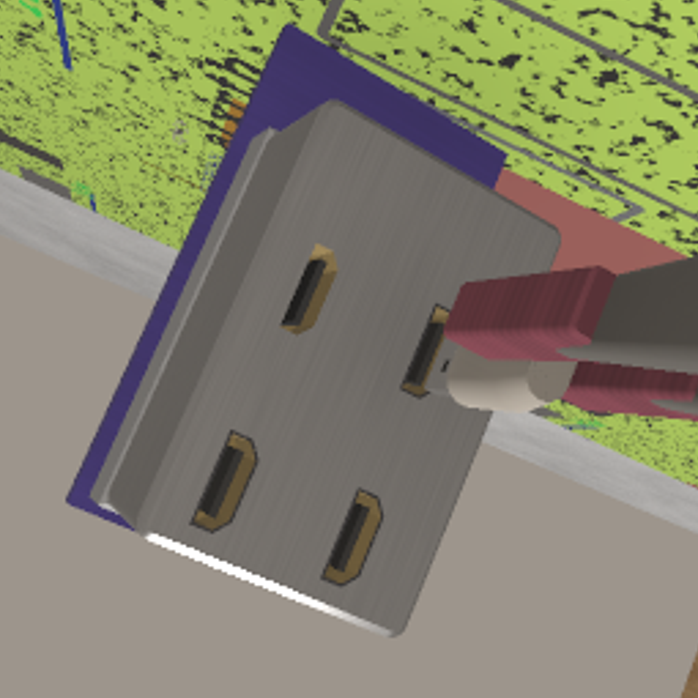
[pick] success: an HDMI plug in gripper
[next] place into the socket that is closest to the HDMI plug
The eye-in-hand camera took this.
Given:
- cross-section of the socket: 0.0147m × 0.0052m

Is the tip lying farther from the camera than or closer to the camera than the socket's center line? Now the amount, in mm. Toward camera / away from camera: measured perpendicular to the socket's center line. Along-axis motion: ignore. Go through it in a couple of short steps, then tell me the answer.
Tip at (451, 354), socket at (433, 353)
Gap along the axis ≈ 6.3 mm
Pushed straight in, it lands at (432, 353)
Its miss has a component of 0.4 px closer to the camera
Scale that way ≈ 5.44 px/mm
Offset = 0.4 / 5.44 = 0.1 mm
=> 0.1 mm closer
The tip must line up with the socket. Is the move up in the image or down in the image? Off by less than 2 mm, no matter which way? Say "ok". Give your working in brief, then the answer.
Tip at (451, 354), socket at (433, 353)
Gap along the axis ≈ 6.3 mm
Pushed straight in, it lands at (432, 353)
Its miss has a component of 0.2 px down in the image
Scale that way ≈ 6.05 px/mm
Offset = 0.2 / 6.05 = 0.0 mm
=> ok
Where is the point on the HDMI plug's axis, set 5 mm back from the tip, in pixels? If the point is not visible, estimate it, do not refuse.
(466, 354)
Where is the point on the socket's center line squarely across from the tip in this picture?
(451, 353)
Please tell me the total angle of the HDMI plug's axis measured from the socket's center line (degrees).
0
